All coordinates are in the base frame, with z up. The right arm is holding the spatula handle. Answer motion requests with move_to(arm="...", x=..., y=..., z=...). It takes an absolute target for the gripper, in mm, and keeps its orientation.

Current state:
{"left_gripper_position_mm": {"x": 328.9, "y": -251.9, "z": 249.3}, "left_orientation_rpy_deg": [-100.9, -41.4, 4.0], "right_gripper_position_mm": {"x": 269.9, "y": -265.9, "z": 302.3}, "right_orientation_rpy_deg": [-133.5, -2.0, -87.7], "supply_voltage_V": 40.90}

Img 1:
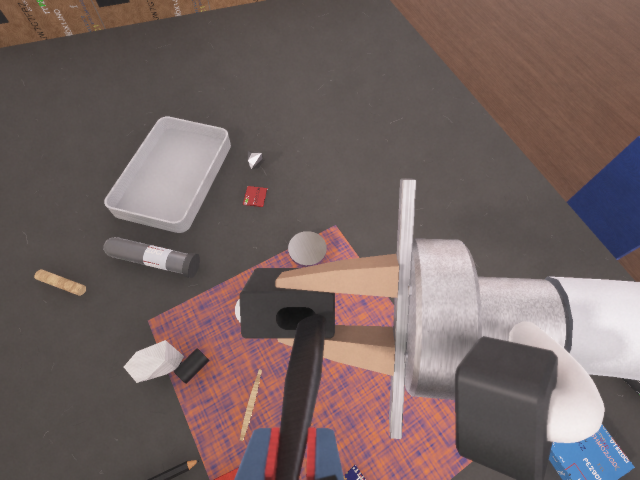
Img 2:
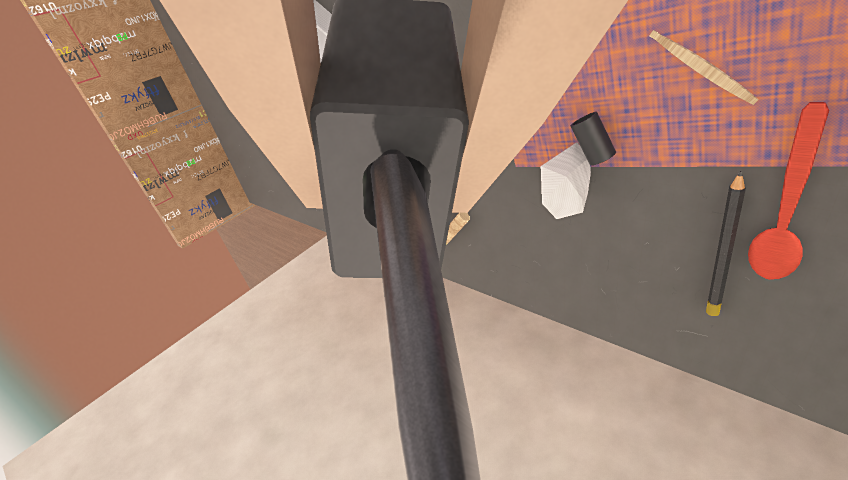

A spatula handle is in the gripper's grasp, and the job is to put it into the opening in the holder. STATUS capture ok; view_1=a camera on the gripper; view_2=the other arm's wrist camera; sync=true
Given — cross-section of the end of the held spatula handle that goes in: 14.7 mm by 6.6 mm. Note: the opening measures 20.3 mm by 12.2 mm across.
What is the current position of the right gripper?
{"x": 269.9, "y": -265.9, "z": 302.3}
